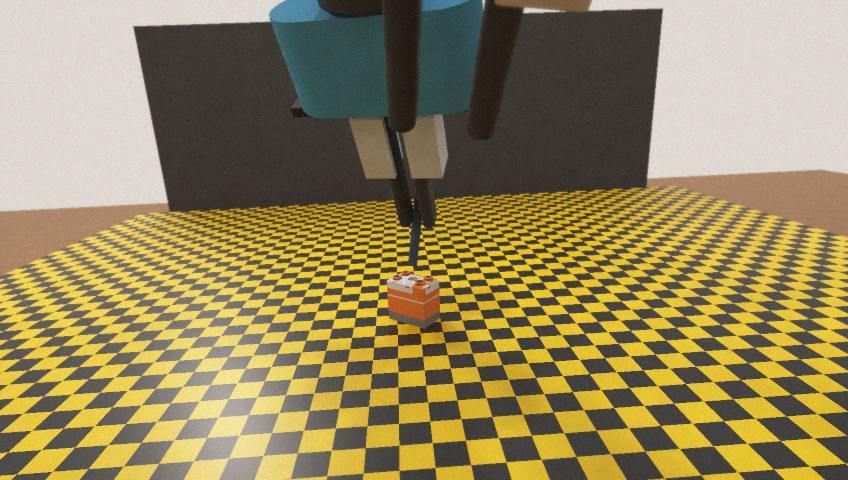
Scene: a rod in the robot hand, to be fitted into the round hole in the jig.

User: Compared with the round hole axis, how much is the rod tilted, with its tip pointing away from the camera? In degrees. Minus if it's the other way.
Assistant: -2
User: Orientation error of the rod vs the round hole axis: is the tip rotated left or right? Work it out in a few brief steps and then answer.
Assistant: Tip at (412, 264)
30 mm back along its center line: (416, 220)
If it were straight, that would be at (410, 220)
The difference has a component of 6.7 px right
At about 1.55 px/mm, that's 6.7 / 1.55 = 4.3 mm
Its top leans asin(4.3 / 30) = 8° that way, so its tip points left
Answer: left
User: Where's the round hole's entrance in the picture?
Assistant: (412, 278)
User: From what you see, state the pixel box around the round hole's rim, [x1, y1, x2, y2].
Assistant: [407, 277, 418, 280]
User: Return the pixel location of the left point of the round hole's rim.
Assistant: (407, 279)
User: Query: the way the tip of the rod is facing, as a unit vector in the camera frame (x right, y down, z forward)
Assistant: [-0.10, 0.96, 0.25]
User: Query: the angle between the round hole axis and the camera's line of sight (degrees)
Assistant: 69
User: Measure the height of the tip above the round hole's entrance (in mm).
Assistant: 9.5
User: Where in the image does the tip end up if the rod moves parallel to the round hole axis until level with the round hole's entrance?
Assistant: (413, 278)
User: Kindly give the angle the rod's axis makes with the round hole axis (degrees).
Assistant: 8
